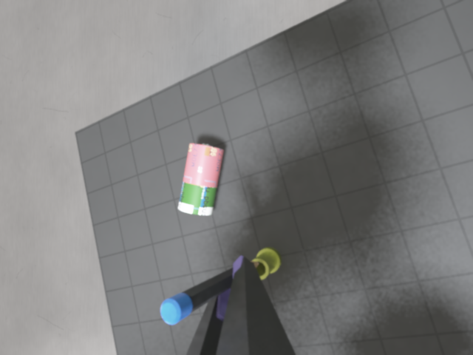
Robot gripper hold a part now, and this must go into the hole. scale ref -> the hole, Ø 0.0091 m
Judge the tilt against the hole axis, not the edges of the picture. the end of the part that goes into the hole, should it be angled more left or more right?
left
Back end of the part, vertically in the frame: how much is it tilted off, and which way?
2.6°, up
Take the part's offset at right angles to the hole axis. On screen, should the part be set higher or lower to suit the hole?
lower
